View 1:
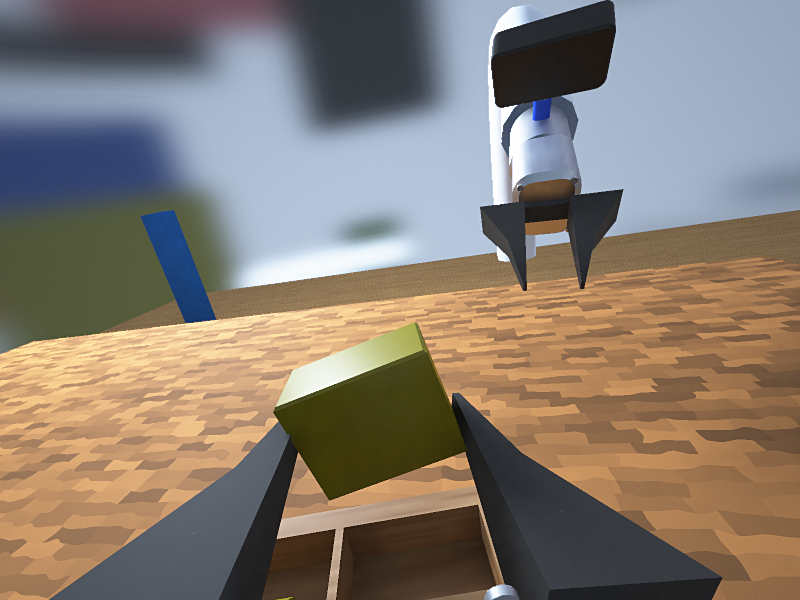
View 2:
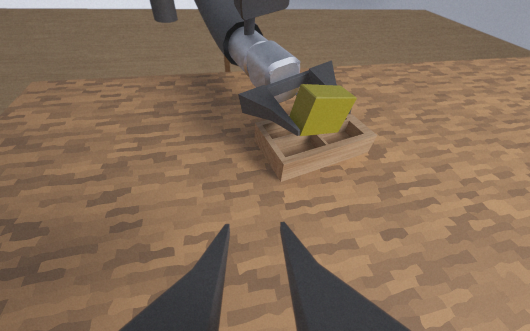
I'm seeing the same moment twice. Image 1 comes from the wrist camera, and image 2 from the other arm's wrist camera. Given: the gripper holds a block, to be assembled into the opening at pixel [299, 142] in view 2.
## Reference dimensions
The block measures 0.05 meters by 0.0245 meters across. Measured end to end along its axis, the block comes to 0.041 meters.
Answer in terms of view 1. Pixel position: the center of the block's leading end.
(396, 451)
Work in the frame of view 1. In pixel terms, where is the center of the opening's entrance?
(414, 553)
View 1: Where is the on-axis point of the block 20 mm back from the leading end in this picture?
(375, 409)
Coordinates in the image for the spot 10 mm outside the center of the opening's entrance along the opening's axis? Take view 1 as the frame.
(409, 534)
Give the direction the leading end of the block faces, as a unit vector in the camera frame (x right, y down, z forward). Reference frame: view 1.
[0.37, 0.87, 0.32]
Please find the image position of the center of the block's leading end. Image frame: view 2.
(312, 127)
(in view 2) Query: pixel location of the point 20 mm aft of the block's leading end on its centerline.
(320, 110)
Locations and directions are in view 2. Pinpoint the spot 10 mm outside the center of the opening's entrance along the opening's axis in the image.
(301, 136)
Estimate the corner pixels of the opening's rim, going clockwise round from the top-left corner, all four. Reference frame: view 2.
(273, 140), (312, 130), (326, 145), (285, 157)
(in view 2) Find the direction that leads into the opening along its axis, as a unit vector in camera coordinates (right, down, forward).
[-0.05, 0.68, 0.74]
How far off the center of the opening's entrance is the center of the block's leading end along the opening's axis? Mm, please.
33.1 mm
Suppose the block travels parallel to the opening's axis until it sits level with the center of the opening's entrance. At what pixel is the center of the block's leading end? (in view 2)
(306, 151)
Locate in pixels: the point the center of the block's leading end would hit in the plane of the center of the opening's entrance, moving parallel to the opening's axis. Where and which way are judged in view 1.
(410, 515)
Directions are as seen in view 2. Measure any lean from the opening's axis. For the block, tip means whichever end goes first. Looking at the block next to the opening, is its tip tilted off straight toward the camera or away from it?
Its tip is tilted off toward the camera.
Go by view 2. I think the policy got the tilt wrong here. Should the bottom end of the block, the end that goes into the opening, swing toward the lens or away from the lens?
away
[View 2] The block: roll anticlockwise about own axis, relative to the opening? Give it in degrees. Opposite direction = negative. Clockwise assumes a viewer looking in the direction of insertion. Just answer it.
0.8
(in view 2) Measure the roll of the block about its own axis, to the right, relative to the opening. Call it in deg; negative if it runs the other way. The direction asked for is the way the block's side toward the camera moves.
0.8
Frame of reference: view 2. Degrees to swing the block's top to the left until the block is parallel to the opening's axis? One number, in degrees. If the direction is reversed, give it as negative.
9.1
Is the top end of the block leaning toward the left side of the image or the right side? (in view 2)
Right side
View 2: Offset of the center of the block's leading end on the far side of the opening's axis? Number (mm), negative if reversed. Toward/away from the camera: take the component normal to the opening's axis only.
-11.3
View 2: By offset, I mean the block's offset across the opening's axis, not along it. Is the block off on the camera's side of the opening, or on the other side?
the camera's side
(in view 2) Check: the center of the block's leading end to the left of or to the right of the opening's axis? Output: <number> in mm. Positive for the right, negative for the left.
9.7
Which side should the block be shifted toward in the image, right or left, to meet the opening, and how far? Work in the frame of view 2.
Left, 9.7 mm
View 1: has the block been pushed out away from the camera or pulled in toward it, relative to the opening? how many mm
pushed out away from the camera, 14.7 mm
